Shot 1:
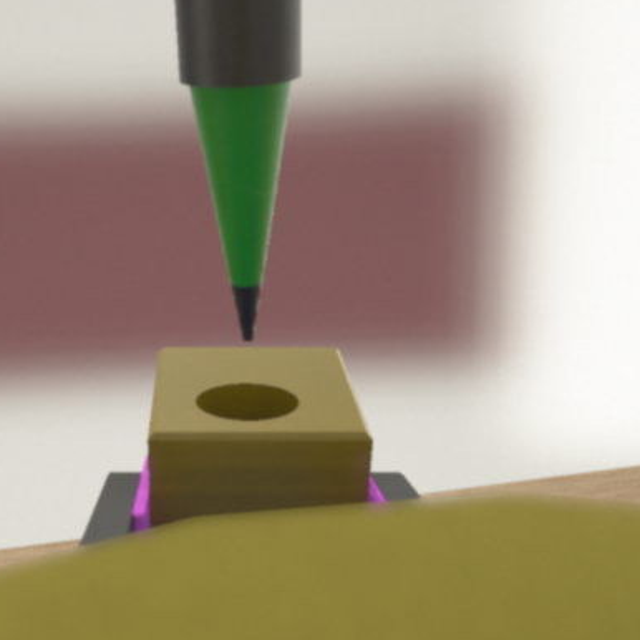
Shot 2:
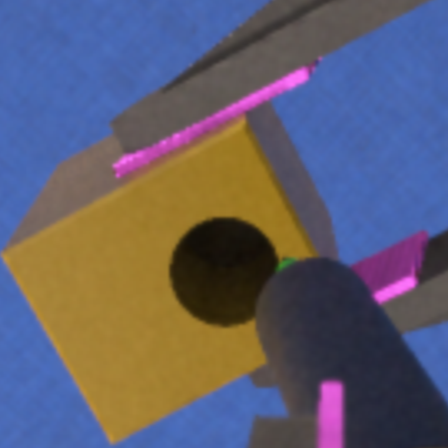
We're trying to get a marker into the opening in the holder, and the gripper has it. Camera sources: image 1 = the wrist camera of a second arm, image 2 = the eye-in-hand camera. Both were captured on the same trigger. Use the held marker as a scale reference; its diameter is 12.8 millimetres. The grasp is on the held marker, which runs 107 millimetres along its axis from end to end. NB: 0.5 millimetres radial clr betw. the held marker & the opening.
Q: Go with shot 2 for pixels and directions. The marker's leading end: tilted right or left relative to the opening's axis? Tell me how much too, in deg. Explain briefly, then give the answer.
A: Leading end at (285, 261)
50 mm back along its center line: (342, 368)
If it were straight, that would be at (293, 364)
The difference has a component of 49.0 px right
At about 10.53 px/mm, that's 49.0 / 10.53 = 4.7 mm
Its rear end leans asin(4.7 / 50) = 5° that way, so its leading end points left
=> 5° left
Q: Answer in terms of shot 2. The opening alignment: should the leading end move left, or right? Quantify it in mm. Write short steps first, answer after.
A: Leading end at (285, 261), opening at (224, 272)
Gap along the axis ≈ 11.0 mm
Pushed straight in, it lands at (284, 244)
Its miss has a component of 59.5 px right
Scale that way ≈ 8.02 px/mm
Offset = 59.5 / 8.02 = 7.4 mm
=> 7.4 mm left
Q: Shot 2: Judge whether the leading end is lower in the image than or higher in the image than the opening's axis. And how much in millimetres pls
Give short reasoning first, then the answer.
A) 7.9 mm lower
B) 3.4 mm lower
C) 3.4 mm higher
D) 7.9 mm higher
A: Leading end at (285, 261), opening at (224, 272)
Gap along the axis ≈ 11.0 mm
Pushed straight in, it lands at (284, 244)
Its miss has a component of 27.6 px up in the image
Scale that way ≈ 8.0 px/mm
Offset = 27.6 / 8.0 = 3.4 mm
=> C
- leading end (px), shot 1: (248, 339)
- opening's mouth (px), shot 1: (247, 401)
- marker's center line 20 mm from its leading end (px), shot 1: (242, 167)
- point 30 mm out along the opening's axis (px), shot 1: (252, 163)
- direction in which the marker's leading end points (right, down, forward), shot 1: [0.05, 0.84, 0.54]
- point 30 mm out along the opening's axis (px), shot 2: (220, 326)
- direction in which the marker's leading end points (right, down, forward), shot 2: [-0.12, -0.33, 0.94]
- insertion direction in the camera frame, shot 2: [-0.02, -0.32, 0.95]
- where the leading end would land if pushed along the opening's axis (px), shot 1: (246, 424)
